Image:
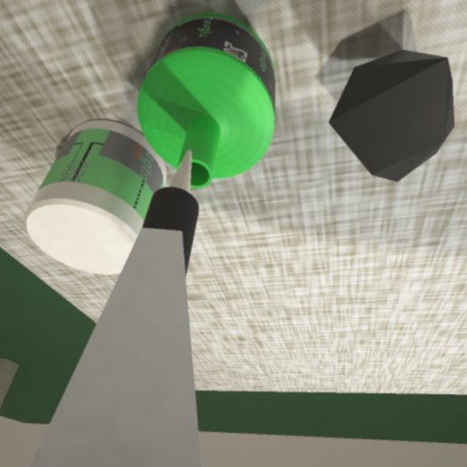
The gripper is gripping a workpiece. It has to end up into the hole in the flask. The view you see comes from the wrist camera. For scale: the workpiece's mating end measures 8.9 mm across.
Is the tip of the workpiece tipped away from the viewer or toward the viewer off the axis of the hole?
away
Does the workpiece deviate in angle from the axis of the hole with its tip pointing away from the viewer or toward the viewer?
away
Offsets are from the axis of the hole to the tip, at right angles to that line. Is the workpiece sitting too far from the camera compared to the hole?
No
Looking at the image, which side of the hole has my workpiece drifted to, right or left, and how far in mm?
Left, 4.0 mm
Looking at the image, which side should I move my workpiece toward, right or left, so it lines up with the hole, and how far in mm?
Right, 4.0 mm
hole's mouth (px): (194, 174)
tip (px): (189, 152)
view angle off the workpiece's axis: 36°
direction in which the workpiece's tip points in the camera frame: [0.08, -0.81, 0.59]
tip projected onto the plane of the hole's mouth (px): (189, 151)
